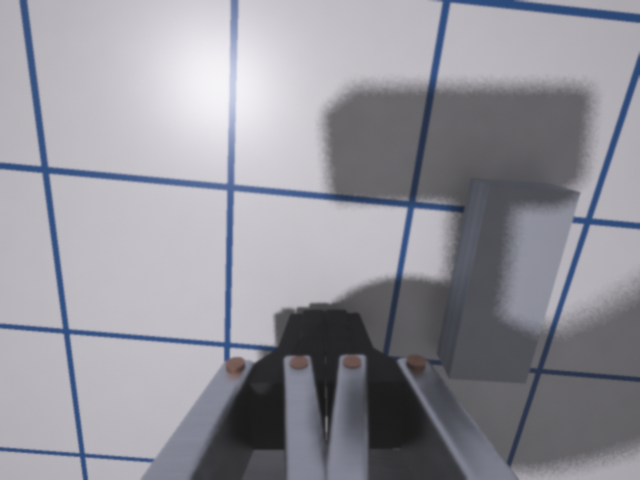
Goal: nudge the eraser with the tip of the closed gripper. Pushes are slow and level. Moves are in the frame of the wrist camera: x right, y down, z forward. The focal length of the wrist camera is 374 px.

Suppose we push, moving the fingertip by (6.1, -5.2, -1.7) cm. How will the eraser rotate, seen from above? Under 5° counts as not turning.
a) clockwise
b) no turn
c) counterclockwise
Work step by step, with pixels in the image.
The push goes from (325, 340) to (547, 168).
In the image, it goes mostly right.
The center of mass is at (498, 283).
The push's line passes above the center of mass.
Pushing right, above the center of mass, turns it clockwise.
Answer: a

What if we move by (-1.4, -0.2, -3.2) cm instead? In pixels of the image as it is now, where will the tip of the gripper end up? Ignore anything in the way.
(267, 368)

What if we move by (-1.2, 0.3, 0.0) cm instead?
(287, 349)

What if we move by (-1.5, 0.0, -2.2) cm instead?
(269, 362)

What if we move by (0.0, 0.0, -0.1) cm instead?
(325, 341)
